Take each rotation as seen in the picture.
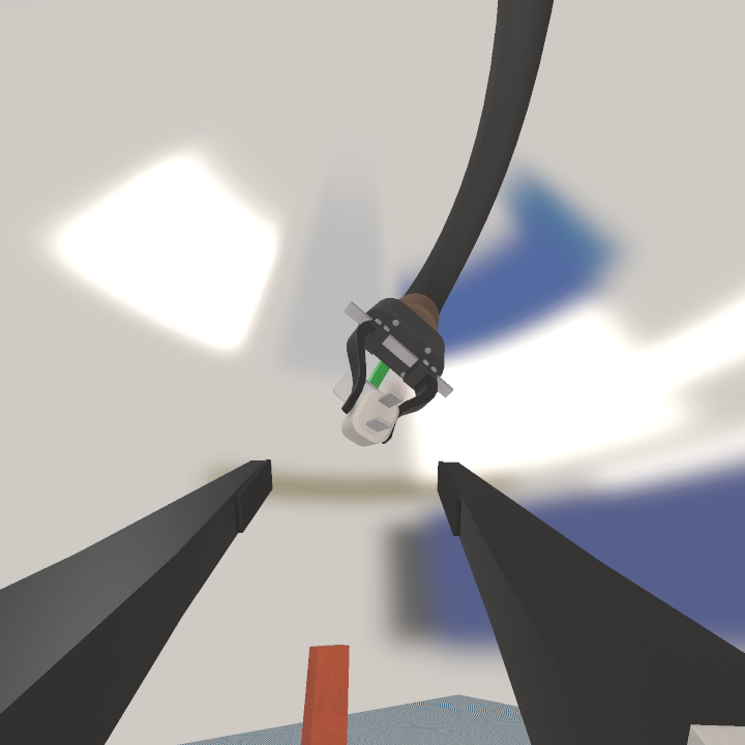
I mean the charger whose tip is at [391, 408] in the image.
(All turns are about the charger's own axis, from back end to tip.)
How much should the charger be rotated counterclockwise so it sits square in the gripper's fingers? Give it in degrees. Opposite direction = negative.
-8

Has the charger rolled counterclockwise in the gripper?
yes
